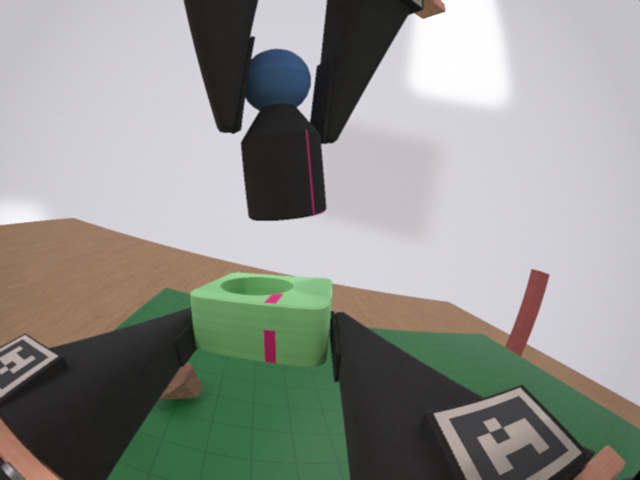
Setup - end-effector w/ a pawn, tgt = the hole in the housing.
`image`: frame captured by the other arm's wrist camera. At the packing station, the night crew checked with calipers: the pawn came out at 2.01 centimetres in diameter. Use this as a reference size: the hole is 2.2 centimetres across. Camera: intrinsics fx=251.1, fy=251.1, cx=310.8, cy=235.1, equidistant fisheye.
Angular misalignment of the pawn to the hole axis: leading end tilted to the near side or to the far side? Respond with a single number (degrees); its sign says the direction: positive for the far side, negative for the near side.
10
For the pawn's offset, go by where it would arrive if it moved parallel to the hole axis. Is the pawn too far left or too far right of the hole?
right
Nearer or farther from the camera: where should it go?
farther
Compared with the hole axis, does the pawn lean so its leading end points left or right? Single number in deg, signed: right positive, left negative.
8
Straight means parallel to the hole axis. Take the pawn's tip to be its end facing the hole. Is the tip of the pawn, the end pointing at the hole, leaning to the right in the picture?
Yes
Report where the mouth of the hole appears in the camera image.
[256, 284]
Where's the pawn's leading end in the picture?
[287, 213]
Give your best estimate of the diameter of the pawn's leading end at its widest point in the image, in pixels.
74 px
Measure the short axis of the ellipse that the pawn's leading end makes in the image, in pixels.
11 px
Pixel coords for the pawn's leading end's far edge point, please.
[284, 209]
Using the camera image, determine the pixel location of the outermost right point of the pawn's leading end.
[324, 209]
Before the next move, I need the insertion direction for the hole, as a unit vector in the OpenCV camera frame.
[-0.03, 1.00, 0.05]
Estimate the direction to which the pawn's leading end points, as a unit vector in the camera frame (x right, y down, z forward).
[0.09, 0.97, 0.23]
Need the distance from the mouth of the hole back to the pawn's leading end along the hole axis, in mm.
21.0 mm
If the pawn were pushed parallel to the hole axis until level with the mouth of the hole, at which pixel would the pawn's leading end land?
[286, 293]
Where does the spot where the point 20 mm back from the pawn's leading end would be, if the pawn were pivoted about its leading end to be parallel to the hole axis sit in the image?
[290, 139]
